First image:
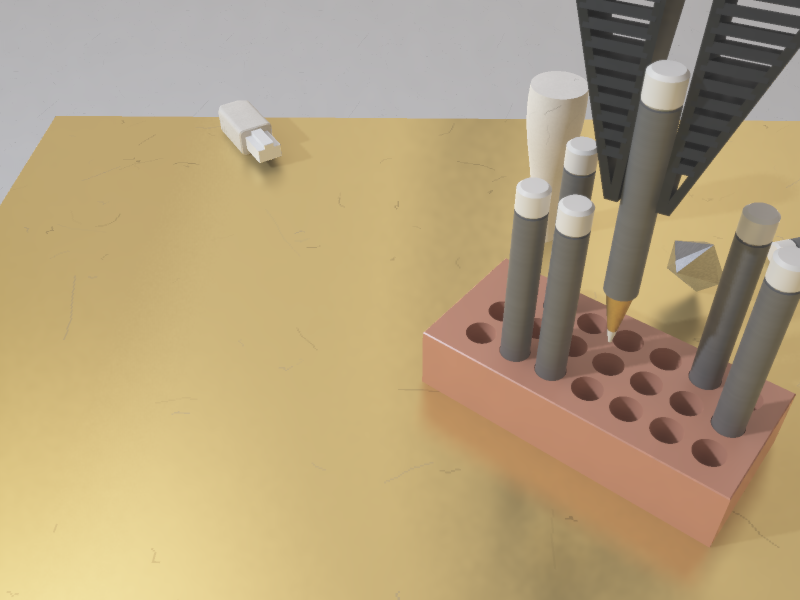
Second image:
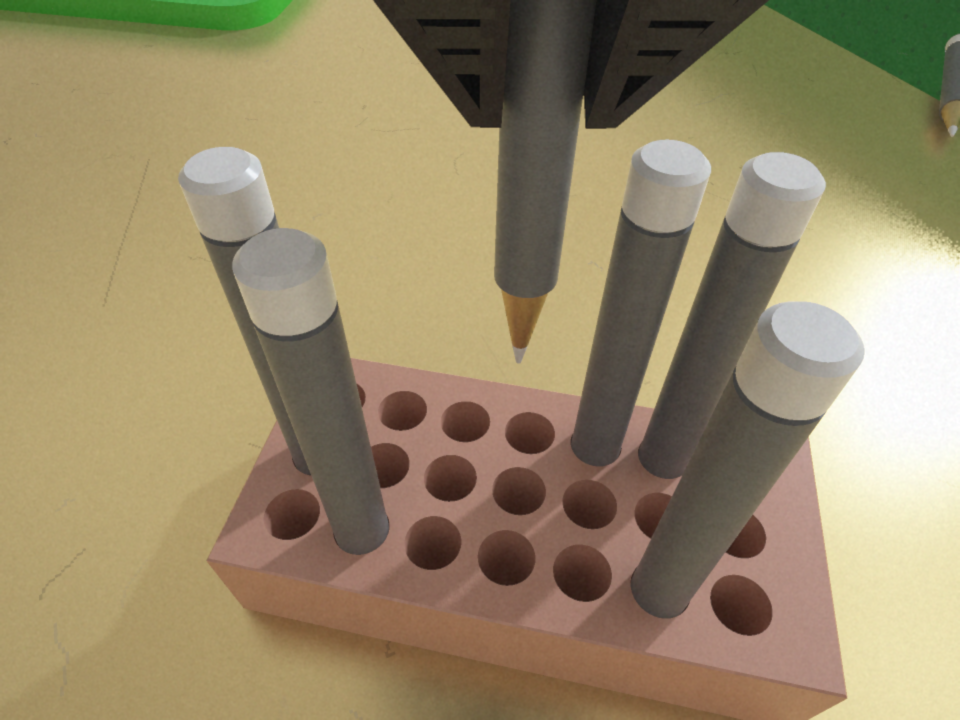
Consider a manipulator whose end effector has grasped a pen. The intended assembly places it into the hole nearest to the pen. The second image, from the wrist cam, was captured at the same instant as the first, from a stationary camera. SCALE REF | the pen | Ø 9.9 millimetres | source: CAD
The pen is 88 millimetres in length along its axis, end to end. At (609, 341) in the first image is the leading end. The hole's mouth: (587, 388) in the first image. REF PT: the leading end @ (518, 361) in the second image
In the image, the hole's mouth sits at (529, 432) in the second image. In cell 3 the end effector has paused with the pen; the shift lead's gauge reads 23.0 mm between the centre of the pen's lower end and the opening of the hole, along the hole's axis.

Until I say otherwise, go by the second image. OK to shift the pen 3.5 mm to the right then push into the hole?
Yes. It's already straight, so go ahead.
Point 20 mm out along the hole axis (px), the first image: (596, 344)
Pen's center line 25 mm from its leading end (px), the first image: (623, 277)
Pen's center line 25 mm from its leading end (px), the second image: (527, 253)
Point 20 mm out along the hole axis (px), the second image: (537, 371)
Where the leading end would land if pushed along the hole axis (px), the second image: (512, 432)
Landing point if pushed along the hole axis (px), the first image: (598, 392)
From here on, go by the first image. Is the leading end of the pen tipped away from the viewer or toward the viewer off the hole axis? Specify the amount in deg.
0°
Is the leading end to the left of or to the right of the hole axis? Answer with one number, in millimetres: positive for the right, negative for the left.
3.5
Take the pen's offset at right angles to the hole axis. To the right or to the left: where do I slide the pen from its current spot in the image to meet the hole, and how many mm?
To the left, 3.5 mm
